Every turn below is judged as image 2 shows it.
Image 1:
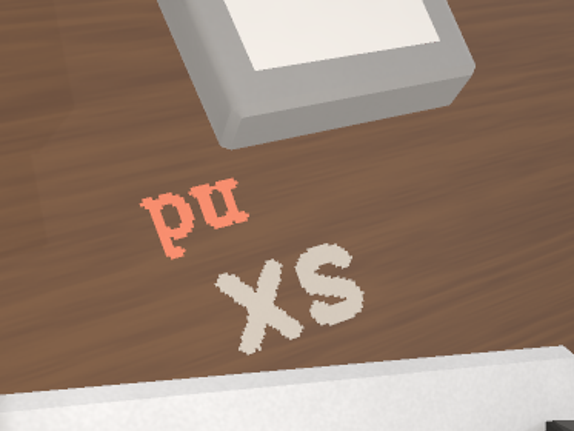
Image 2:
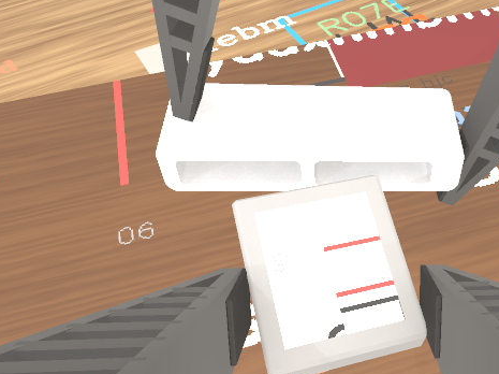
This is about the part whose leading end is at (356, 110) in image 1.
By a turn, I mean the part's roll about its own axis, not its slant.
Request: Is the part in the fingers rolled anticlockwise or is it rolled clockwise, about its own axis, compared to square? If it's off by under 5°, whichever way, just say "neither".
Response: neither
